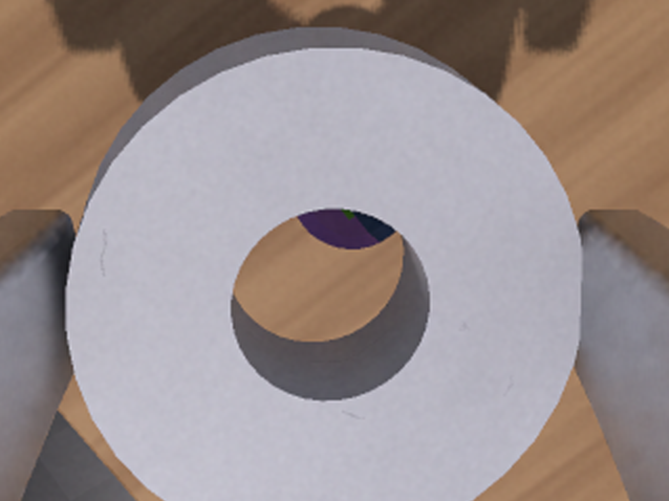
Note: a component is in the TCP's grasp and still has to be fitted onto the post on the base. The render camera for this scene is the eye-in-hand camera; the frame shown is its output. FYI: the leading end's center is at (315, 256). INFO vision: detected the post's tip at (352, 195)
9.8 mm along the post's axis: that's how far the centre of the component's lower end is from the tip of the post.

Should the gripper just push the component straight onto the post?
Not yet. Swing the component's tail end 6° left, pivoting on its leading end. Shift the component 3.8 mm right and 3.2 mm towards the camera. Then slide it straight on.
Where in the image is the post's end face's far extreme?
(353, 236)
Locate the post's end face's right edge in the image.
(395, 193)
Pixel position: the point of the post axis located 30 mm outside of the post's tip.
(360, 296)
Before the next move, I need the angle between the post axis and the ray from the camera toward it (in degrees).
15
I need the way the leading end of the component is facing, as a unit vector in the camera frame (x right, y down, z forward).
[-0.11, -0.14, 0.98]
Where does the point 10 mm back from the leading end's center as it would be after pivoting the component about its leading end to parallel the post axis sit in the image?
(314, 293)
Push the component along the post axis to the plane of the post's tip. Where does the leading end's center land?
(316, 226)
